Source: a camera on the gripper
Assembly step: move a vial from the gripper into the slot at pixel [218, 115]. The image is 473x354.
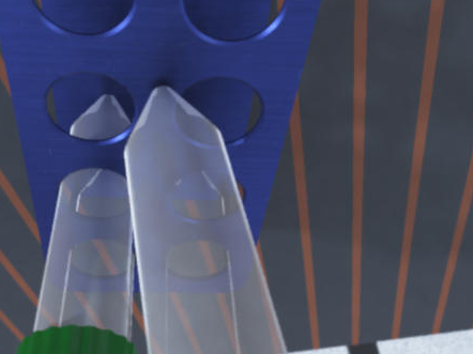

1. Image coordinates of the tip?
(162, 95)

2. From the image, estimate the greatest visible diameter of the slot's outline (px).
87 px

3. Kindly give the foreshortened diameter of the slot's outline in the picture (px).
66 px

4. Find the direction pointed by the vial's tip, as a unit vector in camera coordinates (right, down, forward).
[-0.17, -0.72, 0.67]

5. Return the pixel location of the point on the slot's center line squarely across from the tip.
(218, 118)

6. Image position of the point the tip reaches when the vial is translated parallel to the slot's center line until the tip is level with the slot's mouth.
(162, 91)

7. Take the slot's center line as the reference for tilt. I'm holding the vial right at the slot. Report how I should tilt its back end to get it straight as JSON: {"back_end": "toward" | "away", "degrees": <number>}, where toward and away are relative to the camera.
{"back_end": "toward", "degrees": 2}

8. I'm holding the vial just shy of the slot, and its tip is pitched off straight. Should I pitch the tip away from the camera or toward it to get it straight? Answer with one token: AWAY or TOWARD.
AWAY

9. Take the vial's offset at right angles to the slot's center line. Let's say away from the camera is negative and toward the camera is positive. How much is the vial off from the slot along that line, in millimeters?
+10.6 mm

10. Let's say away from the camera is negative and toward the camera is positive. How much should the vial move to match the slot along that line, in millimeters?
-10.6 mm
